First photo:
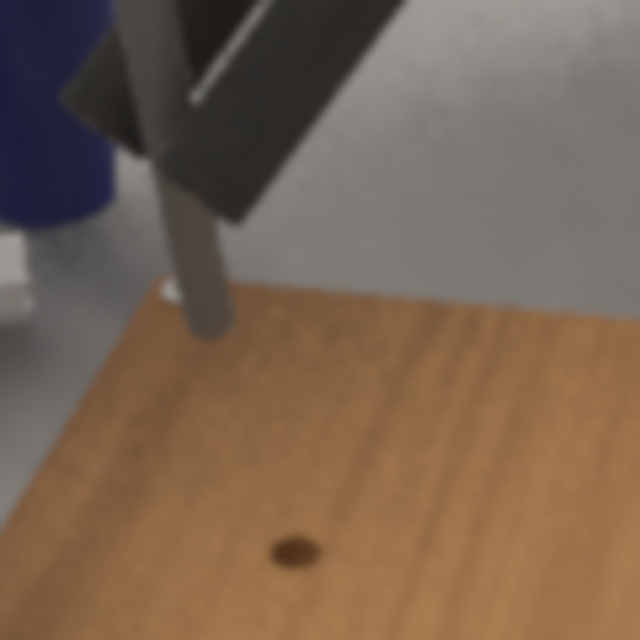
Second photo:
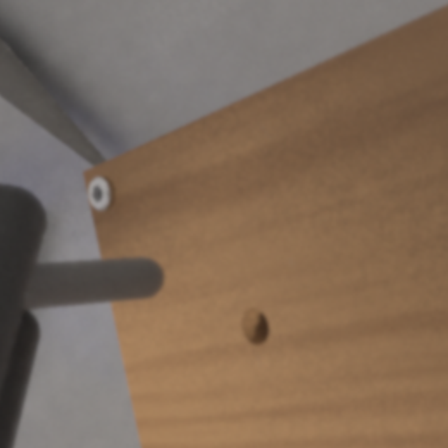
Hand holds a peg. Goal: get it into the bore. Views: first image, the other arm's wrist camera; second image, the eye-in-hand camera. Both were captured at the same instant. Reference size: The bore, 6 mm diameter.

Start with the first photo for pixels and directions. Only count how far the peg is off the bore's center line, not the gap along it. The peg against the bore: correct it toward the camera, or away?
toward the camera

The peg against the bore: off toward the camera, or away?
away

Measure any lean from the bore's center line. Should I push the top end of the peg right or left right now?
Right

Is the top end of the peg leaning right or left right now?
Left

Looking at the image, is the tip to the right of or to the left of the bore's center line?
Left
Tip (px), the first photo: [213, 336]
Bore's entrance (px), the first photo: [294, 552]
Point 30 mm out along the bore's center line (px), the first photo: [279, 324]
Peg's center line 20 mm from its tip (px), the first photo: [180, 177]
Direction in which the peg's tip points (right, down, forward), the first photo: [0.17, 0.76, 0.62]
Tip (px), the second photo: [160, 276]
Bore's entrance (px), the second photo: [255, 326]
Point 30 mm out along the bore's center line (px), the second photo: [104, 363]
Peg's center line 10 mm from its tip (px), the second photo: [98, 281]
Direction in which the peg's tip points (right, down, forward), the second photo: [0.81, -0.05, 0.59]
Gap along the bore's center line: 22.9 mm
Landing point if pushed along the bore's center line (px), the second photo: [273, 256]
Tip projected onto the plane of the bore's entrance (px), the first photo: [228, 504]
